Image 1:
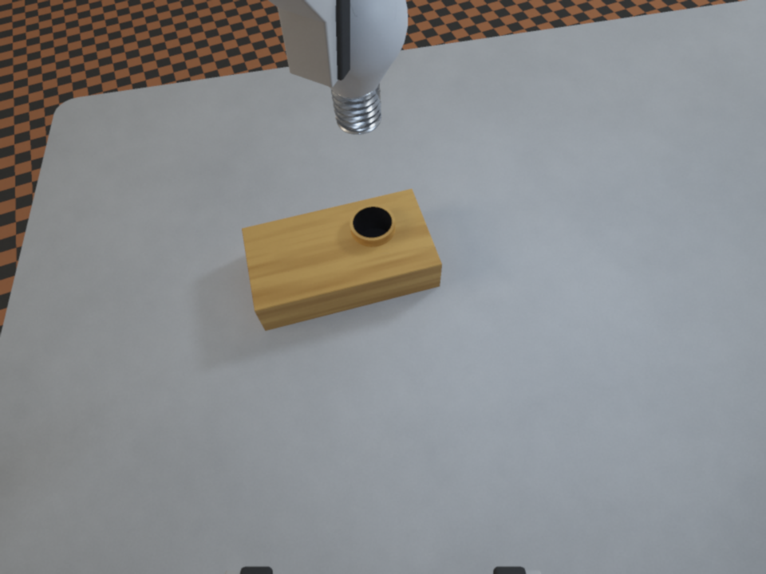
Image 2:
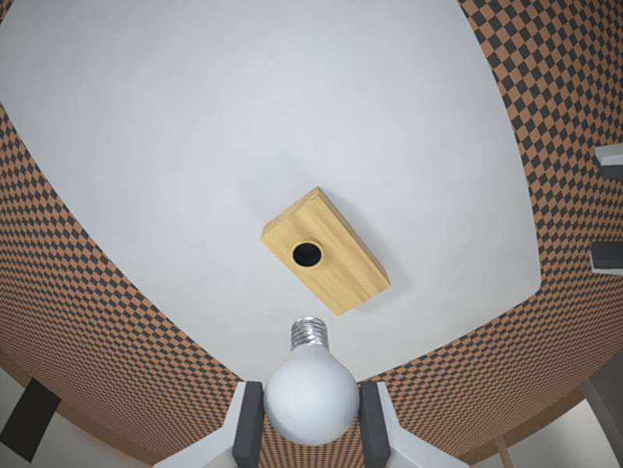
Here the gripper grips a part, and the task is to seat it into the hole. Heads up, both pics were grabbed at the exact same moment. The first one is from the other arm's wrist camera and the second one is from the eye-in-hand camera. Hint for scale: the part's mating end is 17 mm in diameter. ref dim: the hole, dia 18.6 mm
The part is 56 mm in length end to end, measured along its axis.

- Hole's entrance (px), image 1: x=372, y=221
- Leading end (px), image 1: x=359, y=119
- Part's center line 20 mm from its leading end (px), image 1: x=353, y=72
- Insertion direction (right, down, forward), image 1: [0.04, 0.51, 0.86]
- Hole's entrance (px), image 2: x=307, y=255
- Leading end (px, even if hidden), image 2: x=309, y=328
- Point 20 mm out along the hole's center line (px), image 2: x=306, y=274
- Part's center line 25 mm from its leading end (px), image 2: x=310, y=372
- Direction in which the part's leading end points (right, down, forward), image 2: [-0.03, -0.48, 0.88]
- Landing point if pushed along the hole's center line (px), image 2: x=309, y=256
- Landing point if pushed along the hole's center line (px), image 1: x=369, y=224

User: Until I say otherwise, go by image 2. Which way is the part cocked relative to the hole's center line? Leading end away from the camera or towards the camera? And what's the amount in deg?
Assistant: 0°

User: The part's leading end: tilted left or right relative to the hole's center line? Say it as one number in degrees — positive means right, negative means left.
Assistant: -2

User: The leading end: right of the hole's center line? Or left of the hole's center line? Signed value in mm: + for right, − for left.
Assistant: 1.8

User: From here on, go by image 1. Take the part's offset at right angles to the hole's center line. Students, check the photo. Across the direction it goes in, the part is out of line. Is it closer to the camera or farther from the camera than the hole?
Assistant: Closer

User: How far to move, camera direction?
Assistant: 1.3 mm away from the camera.
